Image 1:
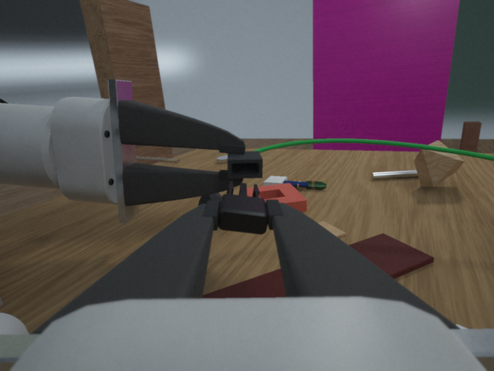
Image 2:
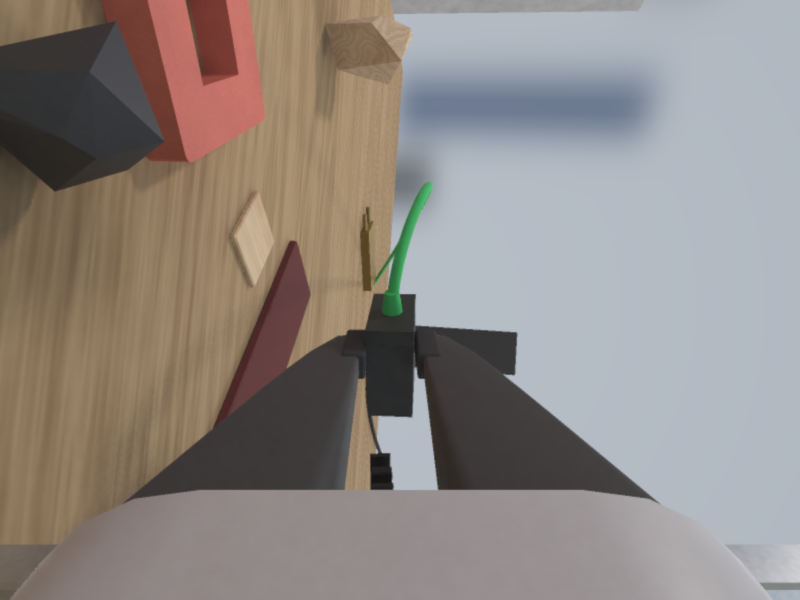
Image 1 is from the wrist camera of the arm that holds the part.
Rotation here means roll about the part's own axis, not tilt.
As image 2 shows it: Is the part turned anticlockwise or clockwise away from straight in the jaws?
anticlockwise

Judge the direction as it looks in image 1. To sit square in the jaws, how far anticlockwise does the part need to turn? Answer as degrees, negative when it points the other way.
8.3

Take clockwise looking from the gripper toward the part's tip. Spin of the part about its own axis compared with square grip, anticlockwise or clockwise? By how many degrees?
clockwise, 8.3 degrees

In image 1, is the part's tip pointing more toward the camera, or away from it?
away
